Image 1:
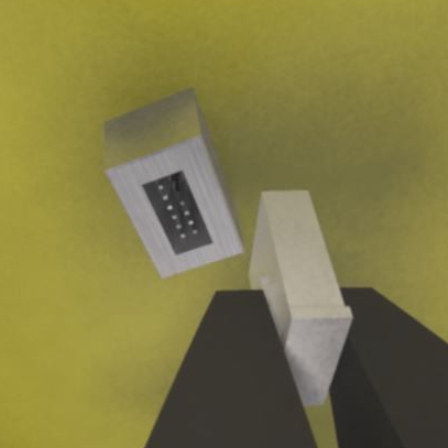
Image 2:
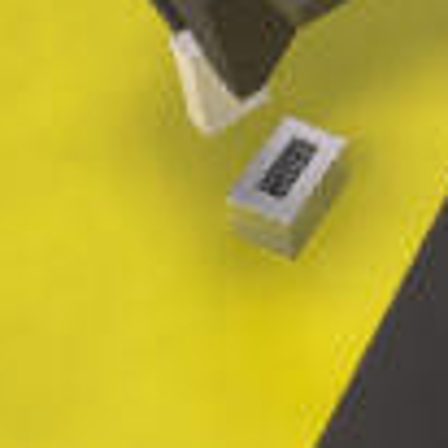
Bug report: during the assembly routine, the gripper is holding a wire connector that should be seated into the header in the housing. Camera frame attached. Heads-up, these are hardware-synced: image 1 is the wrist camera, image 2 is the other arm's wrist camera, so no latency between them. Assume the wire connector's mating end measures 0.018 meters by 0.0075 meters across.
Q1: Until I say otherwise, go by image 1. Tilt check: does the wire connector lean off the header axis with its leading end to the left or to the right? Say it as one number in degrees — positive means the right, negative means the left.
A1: 1

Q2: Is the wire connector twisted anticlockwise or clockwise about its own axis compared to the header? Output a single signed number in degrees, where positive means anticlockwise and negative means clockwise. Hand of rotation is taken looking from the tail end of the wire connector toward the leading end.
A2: -22

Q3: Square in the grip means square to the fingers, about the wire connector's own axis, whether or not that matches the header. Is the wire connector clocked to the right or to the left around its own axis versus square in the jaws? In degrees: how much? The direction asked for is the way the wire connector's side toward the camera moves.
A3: 0°

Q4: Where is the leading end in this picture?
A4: (276, 233)

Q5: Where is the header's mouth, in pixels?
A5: (178, 215)

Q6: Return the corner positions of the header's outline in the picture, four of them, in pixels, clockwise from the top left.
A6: (141, 184), (182, 169), (213, 243), (175, 255)

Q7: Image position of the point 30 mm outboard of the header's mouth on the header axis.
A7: (192, 333)

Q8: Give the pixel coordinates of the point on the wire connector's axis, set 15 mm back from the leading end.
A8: (291, 294)

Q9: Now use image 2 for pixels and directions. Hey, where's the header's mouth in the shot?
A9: (288, 166)

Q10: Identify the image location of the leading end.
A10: (230, 110)

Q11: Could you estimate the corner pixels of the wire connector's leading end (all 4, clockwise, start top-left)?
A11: (190, 120), (251, 82), (269, 100), (208, 138)

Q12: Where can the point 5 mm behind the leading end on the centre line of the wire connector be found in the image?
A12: (227, 97)

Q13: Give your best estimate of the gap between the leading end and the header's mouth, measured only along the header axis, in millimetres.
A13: 11.7

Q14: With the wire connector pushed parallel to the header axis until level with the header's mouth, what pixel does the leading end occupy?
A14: (235, 139)

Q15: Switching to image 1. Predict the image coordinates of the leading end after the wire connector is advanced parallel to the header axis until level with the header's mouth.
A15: (265, 192)

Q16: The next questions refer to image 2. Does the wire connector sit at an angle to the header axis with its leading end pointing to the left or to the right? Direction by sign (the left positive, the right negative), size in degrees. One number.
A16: 0
